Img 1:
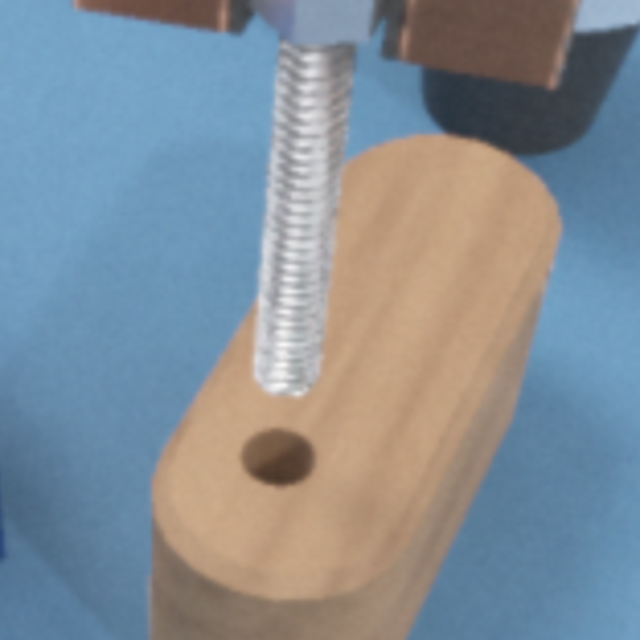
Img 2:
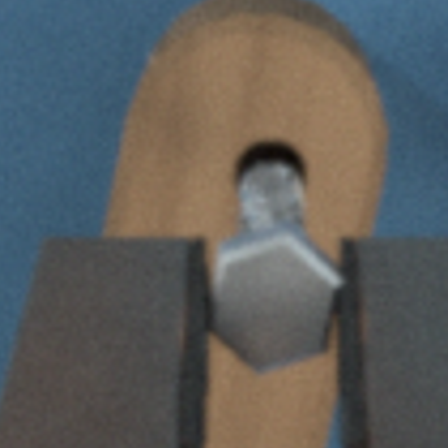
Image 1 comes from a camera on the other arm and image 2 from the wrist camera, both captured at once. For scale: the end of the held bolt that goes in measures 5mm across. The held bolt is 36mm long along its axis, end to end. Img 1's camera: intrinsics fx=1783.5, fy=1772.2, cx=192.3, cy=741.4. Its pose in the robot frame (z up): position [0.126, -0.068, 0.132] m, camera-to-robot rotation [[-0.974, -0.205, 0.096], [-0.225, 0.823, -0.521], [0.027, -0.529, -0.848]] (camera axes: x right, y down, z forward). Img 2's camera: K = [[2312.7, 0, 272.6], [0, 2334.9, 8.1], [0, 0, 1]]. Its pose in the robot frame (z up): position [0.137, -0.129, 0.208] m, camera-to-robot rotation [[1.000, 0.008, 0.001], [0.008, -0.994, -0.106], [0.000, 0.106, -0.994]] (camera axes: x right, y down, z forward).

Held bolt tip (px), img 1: [286, 374]
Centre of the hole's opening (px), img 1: [278, 457]
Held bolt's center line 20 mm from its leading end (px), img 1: [306, 160]
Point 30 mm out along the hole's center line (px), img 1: [309, 154]
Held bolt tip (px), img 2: [270, 194]
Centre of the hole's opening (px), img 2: [270, 176]
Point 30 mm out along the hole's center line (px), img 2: [270, 255]
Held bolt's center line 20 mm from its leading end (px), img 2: [271, 249]
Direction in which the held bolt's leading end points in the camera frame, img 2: [-0.01, -0.11, 0.99]
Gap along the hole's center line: 9.9 mm
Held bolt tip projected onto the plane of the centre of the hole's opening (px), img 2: [270, 171]
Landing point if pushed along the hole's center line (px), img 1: [277, 461]
